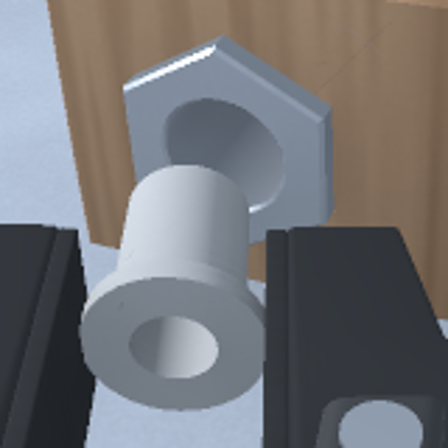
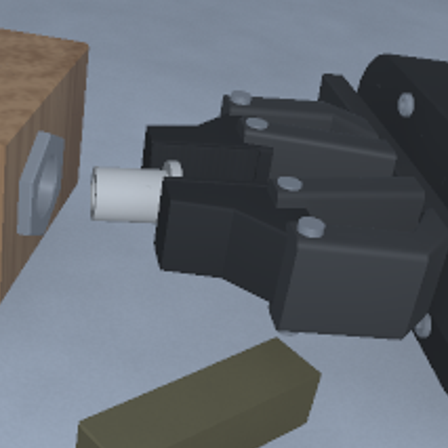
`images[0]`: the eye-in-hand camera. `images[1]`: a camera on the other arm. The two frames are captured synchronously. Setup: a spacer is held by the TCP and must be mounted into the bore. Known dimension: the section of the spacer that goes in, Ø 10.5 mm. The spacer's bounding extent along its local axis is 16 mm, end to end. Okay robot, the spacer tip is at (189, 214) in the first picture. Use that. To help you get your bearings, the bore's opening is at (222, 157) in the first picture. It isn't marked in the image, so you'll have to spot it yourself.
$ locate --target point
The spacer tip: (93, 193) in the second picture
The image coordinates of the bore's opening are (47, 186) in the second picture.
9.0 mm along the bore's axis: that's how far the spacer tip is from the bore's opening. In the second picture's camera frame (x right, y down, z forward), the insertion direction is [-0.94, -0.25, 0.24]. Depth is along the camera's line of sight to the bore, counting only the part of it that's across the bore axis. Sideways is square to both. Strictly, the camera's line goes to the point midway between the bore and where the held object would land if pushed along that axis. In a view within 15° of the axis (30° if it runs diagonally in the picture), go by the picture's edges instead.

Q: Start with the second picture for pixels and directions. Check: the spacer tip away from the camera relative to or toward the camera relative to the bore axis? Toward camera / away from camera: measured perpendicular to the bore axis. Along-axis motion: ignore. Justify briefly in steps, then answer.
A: The second picture: tip at (93, 193), bore at (47, 186)
The first picture: tip at (189, 214), bore at (222, 157)
Let g be the gap along the axis, d the offset away from the second picture's camera, and s the offset downward in the second picture
s ≈ -0.4 mm
In the second picture it looks 8.8 mm out along the axis: 0.97 g + 0.25 d = 8.8
In the first picture it looks 0.6 mm across the axis (right is positive): 1.0 d + 0.05 s = 0.6
Solving: g = 8.9 mm, d = 0.6 mm
Answer: away
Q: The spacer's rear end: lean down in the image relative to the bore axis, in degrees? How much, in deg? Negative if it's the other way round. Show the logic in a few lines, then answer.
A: Tip at (93, 193)
10 mm back along its center line: (144, 196)
If it were straight, that would be at (143, 204)
The difference has a component of 8.9 px up in the image
At about 5.21 px/mm, that's 8.9 / 5.21 = 1.7 mm
Its rear end leans asin(1.7 / 10) = 10° that way, so its tip points down in the image
Answer: -10
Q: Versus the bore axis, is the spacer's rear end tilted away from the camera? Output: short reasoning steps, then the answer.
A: If it were straight, the spacer would be seen about 78° from end-on
It's seen about 96° from end-on
Its rear end leans 96 - 78 = 18° away from the camera, so its tip points toward the camera
Answer: yes
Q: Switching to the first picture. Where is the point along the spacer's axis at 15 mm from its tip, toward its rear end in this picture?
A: (174, 338)
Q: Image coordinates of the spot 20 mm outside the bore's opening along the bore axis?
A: (121, 294)
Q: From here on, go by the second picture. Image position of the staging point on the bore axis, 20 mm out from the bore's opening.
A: (147, 208)
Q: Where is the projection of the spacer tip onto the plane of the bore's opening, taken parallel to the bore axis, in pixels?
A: (48, 184)
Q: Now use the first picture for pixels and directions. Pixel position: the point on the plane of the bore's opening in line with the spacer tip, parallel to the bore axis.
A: (229, 158)
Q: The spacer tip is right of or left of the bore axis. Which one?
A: right
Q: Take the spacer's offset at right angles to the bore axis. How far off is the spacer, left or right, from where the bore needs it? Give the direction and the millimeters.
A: 0.6 mm right
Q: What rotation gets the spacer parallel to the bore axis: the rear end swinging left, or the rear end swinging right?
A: left
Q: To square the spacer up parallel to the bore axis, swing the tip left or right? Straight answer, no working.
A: right
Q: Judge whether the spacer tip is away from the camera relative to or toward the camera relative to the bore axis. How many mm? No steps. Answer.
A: toward, 0.5 mm
